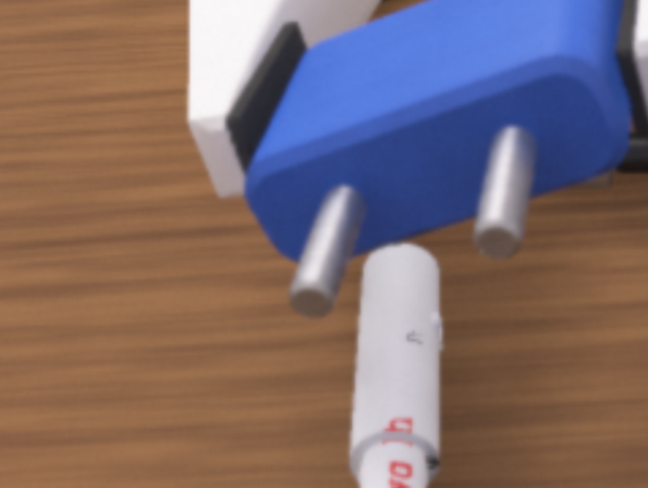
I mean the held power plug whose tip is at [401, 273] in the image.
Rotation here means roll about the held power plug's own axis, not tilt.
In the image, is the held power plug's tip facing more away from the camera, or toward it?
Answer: Toward

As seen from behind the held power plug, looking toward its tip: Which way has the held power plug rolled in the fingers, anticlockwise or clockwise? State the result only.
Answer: Clockwise
